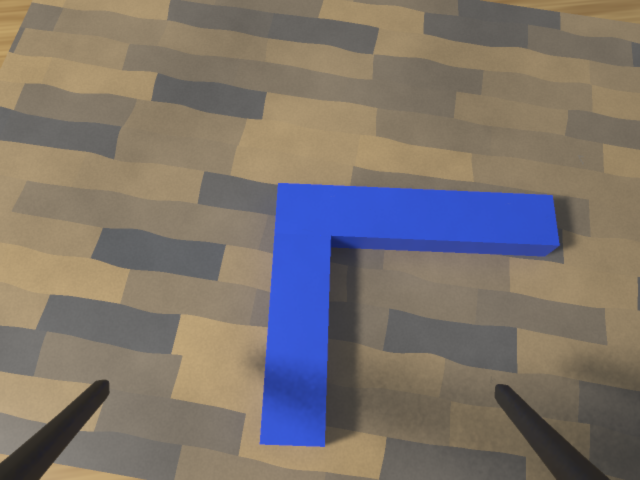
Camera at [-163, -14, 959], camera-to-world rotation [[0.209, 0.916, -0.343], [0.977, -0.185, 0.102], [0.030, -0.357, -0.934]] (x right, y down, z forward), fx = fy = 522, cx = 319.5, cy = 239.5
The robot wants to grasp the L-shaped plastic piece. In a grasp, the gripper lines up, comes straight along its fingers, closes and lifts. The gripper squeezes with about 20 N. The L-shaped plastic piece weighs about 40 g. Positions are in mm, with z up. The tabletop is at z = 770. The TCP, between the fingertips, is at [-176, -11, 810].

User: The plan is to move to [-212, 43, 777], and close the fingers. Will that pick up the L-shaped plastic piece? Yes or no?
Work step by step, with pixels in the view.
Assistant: Open fingertips: [282, 263] and [569, 267]
Their height above the table: 7 mm
Way in: a finger hits the L-shaped plastic piece at [276, 272].
Answer: No
